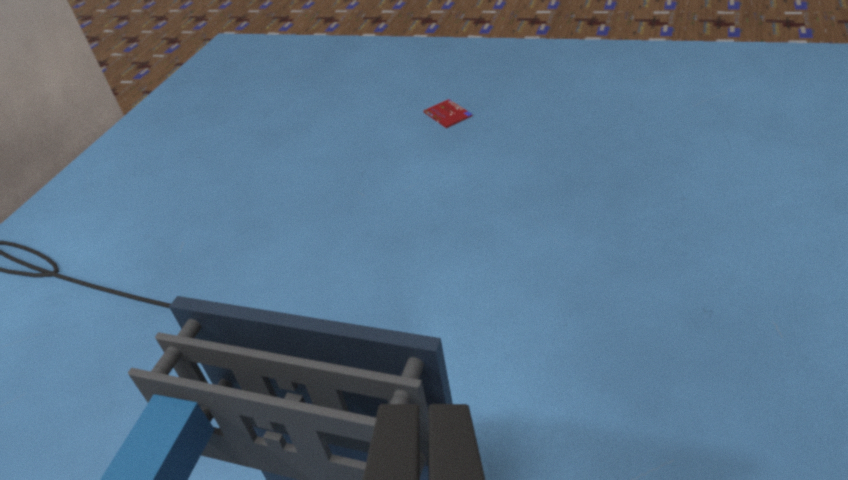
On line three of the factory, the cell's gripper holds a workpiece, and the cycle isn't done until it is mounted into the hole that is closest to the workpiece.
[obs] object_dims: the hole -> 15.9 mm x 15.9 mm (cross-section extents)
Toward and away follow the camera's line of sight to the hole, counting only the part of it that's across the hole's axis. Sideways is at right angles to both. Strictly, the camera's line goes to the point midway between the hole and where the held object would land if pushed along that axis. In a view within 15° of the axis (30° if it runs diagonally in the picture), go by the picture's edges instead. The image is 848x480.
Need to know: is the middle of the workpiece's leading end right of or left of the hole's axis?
Left
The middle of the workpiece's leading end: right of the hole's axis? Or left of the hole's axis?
Left
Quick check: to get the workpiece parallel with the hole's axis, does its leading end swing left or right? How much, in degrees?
3° right
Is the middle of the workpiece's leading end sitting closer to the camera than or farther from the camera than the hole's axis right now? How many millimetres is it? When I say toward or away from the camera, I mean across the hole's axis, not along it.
2 mm closer
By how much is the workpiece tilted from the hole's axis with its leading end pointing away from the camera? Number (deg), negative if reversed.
-1
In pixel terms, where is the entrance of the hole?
(194, 417)
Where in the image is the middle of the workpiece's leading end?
(185, 411)
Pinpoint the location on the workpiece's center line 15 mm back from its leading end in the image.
(159, 455)
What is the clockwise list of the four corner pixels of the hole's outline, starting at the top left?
(163, 397), (207, 407), (225, 436), (182, 426)
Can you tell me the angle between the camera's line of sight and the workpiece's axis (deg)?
69
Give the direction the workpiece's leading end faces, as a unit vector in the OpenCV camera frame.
[0.27, -0.69, 0.67]
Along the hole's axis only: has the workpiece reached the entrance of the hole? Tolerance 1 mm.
Yes
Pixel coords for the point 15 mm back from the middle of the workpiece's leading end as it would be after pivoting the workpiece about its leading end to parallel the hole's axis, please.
(157, 454)
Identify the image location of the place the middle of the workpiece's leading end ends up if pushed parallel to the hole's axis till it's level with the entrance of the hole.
(186, 409)
